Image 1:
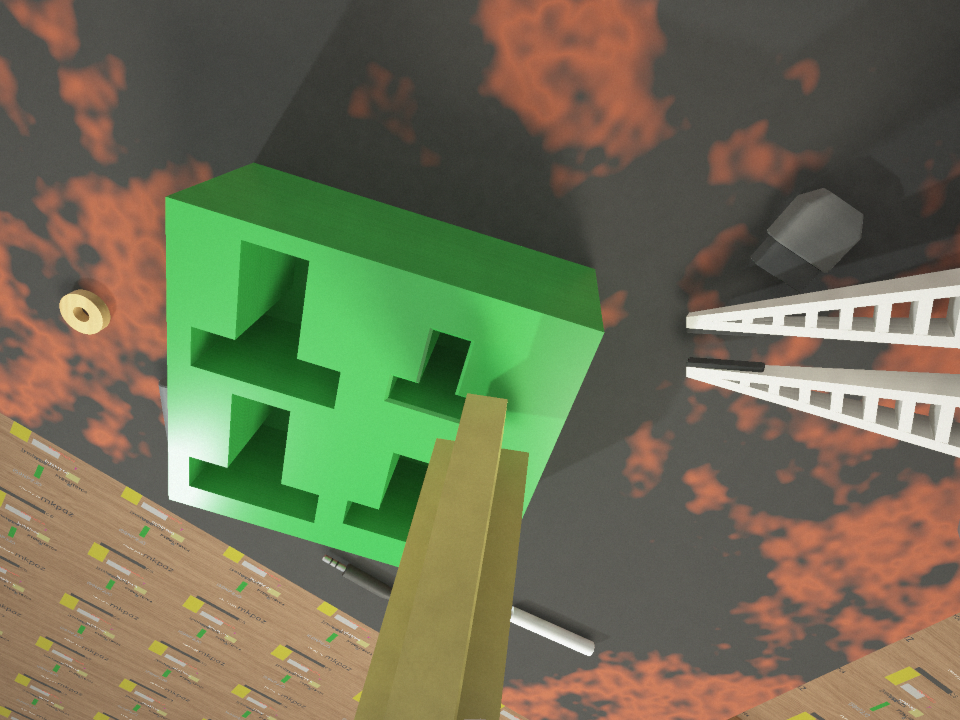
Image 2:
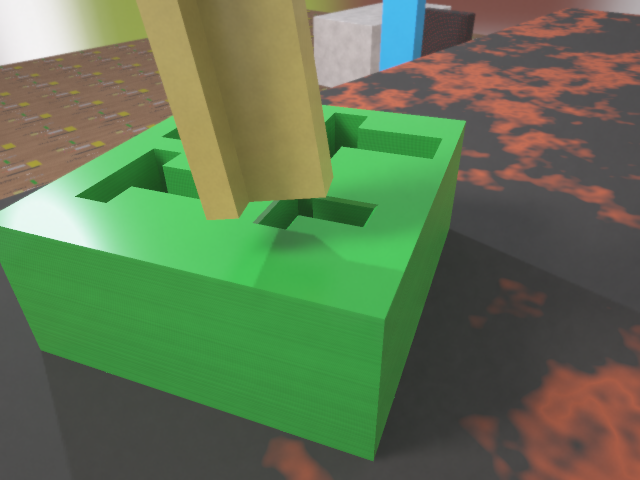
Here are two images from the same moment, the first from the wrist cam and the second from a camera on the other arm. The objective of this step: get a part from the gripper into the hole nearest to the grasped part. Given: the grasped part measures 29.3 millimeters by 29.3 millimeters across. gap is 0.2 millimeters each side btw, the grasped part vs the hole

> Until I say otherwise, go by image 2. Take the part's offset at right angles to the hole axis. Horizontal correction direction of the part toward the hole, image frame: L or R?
R
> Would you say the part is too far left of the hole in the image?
Yes
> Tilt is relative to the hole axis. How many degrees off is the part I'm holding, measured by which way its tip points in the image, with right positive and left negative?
8°
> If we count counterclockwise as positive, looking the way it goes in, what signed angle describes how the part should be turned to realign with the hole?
-11°
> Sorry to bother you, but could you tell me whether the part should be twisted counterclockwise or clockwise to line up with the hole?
Clockwise
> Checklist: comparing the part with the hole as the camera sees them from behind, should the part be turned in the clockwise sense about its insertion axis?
Yes
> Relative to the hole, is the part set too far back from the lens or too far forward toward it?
Too far forward toward the lens, 13.9 mm.
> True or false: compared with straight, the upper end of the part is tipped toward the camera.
False
